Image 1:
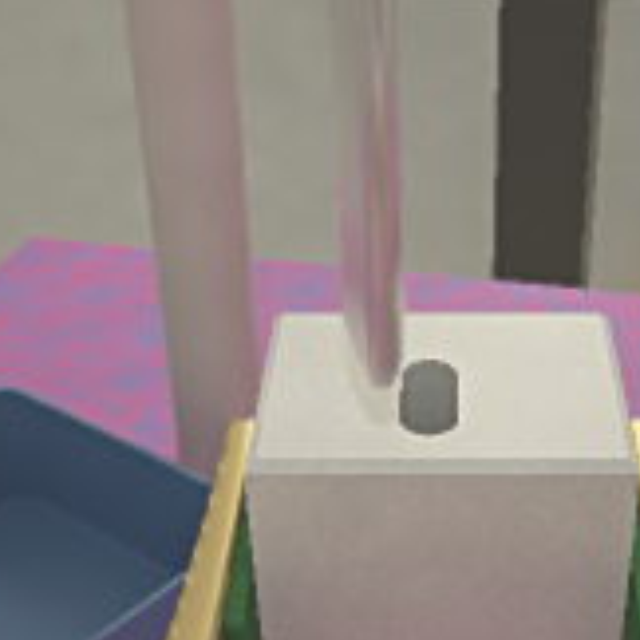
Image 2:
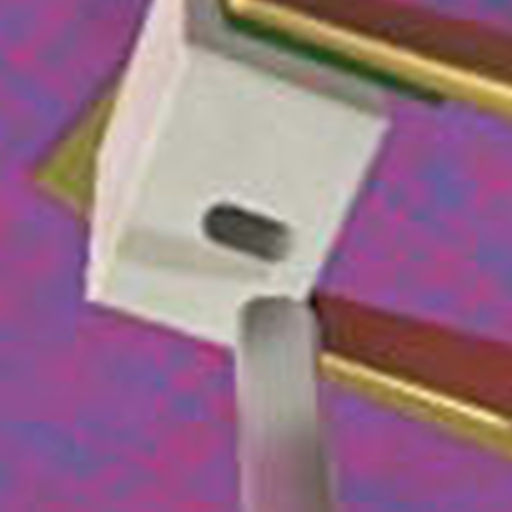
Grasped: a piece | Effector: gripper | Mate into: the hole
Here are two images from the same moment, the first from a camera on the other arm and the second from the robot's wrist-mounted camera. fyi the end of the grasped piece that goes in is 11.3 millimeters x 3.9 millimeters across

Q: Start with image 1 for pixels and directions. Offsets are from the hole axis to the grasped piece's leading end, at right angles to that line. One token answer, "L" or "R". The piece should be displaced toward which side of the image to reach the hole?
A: R
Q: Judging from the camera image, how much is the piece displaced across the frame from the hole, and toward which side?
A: 5.5 mm toward the left
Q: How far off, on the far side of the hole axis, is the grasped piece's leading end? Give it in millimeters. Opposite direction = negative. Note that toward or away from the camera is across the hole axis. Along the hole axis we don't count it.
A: -5.1
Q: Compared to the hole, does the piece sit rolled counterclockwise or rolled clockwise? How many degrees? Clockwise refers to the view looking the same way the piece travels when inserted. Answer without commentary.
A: 19° counterclockwise
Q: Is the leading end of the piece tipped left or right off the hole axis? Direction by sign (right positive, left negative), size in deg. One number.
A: 0
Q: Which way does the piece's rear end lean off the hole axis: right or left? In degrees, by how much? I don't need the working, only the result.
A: 0°
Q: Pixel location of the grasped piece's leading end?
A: (375, 370)
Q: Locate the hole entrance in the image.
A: (429, 396)
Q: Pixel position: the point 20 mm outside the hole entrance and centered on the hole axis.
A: (428, 232)
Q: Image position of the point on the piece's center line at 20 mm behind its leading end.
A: (368, 192)
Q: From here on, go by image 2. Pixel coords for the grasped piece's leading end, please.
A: (273, 303)
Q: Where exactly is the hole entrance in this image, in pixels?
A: (250, 233)
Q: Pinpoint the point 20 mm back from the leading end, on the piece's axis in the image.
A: (280, 384)
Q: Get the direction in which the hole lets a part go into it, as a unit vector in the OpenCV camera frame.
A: [-0.10, -0.64, 0.76]
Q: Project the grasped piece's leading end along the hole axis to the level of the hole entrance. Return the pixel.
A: (271, 278)
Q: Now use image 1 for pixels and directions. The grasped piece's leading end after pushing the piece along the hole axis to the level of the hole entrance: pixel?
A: (377, 426)
